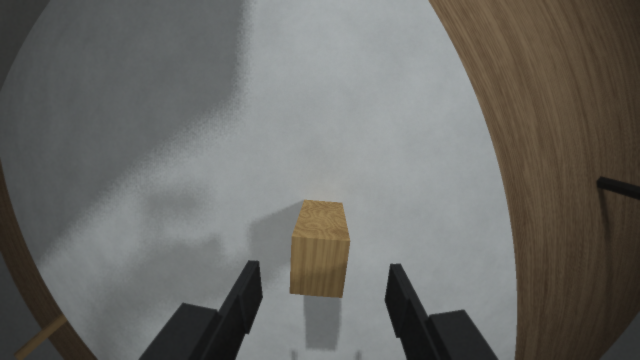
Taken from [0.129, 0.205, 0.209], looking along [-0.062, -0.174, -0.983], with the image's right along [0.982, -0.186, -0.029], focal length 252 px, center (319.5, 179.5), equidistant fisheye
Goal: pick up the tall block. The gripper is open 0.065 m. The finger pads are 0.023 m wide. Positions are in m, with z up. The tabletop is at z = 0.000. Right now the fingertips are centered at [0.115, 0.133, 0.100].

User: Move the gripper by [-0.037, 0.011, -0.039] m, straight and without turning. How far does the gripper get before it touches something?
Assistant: About 0.030 m
